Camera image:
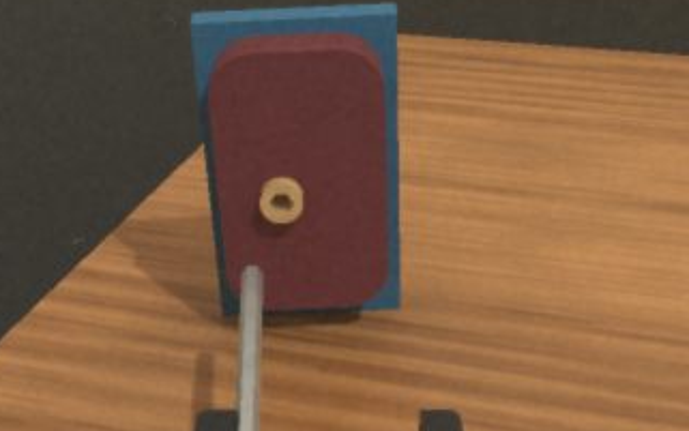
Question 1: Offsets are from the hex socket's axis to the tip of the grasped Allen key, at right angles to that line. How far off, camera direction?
4 mm too far from the camera.
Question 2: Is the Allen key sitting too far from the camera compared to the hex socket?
Yes
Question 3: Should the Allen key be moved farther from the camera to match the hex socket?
No
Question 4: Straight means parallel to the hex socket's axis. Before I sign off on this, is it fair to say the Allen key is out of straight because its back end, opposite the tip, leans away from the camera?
Yes
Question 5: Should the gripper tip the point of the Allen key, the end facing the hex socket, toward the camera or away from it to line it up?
Away from it
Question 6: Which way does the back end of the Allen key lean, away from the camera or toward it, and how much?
Away from the camera, 2 degrees.
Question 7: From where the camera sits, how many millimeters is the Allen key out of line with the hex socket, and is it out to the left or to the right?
4 mm, to the left
